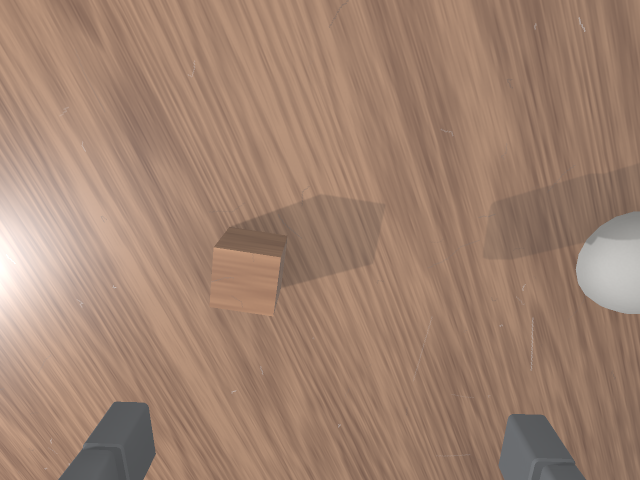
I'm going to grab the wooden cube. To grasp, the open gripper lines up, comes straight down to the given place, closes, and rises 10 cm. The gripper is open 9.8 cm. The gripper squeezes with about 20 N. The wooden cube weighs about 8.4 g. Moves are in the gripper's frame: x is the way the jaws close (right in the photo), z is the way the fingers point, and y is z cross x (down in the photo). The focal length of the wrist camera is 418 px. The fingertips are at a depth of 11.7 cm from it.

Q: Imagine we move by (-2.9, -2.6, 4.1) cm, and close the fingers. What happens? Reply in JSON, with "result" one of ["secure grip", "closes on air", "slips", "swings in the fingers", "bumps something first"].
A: {"result": "closes on air"}

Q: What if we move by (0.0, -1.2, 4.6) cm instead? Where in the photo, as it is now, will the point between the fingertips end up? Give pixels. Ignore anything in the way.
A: (328, 315)

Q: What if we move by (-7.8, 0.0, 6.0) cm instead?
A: (142, 319)

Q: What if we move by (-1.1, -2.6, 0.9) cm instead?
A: (287, 335)

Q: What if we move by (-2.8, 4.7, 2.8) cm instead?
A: (253, 473)

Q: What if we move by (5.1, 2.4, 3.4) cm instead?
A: (461, 419)

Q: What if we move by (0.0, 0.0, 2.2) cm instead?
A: (327, 383)

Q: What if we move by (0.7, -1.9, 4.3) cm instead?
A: (347, 303)

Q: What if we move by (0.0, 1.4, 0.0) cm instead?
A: (325, 473)
